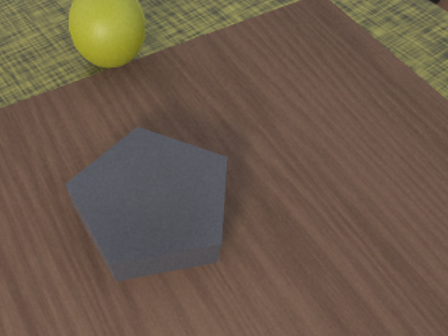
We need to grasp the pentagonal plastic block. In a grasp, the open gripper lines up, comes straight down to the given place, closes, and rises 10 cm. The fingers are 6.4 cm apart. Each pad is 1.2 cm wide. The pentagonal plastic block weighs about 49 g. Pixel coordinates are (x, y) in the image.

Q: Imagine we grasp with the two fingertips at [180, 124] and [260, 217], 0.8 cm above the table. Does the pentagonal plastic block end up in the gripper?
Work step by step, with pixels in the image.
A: Way in: clear.
The fingers overlap it by 0.8 cm from their tips.
They meet a corner or a slope.
That's too steep for friction to hold.
Answer: No
